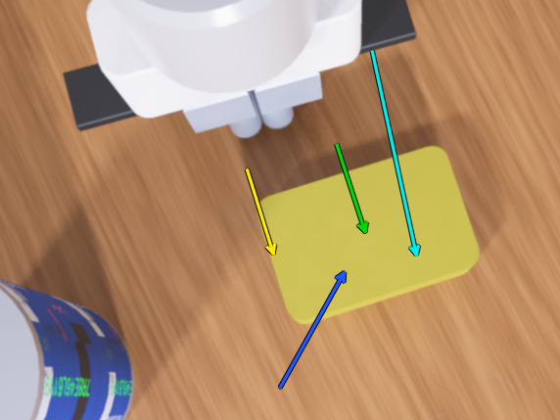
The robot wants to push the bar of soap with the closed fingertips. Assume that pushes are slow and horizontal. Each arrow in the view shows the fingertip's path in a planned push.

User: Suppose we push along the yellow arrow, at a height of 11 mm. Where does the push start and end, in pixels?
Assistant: From (247, 169) to (273, 253)

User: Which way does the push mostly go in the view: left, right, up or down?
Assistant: down

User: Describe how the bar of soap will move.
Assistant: It slides, and turns counterclockwise by about 25° (seen from above).
